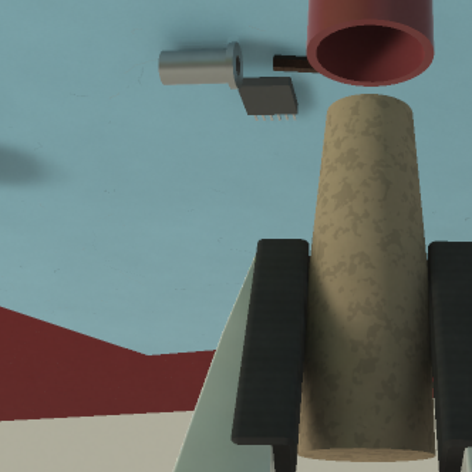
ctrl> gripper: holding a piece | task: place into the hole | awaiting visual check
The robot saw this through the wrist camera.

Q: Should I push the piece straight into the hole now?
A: Yes. It's lined up and straight, so push it straight in.
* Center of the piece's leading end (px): (369, 114)
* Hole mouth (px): (370, 55)
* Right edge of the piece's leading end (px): (412, 114)
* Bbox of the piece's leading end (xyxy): [327, 93, 412, 133]
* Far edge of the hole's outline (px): (369, 82)
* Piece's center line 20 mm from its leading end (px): (368, 252)
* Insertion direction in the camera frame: [0.01, -0.90, 0.43]
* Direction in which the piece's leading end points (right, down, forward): [0.01, -0.90, 0.43]
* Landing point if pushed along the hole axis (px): (370, 55)
